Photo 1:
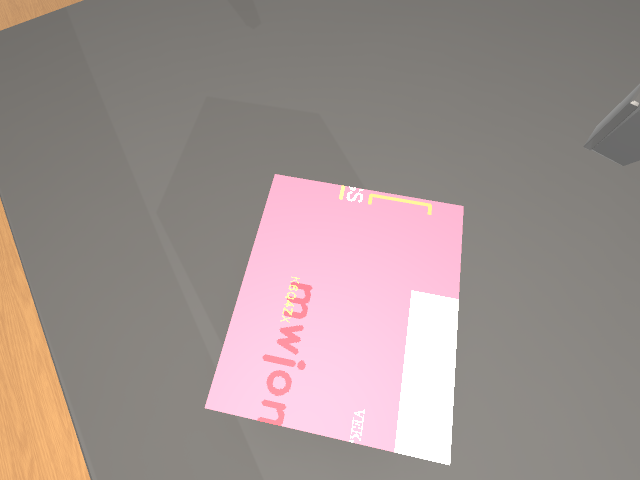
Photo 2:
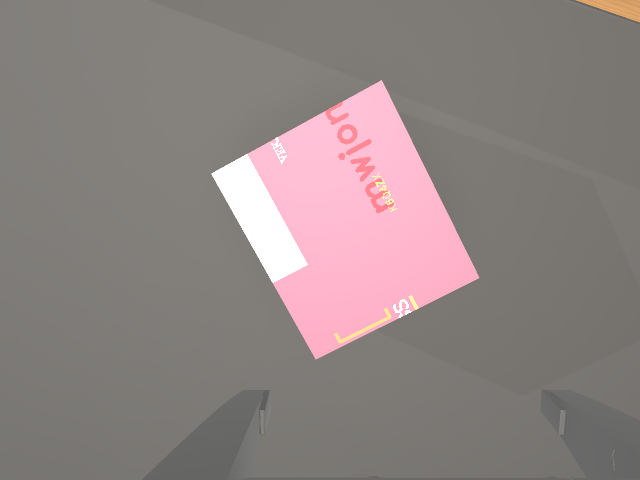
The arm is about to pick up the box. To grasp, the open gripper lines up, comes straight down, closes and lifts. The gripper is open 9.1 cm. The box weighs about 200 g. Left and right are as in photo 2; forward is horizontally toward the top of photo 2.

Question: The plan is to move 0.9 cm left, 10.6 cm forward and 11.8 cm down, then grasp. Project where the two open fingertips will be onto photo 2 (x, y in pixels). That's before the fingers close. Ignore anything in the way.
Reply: (274, 108) and (445, 106)

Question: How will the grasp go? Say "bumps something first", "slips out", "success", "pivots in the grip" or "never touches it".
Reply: slips out
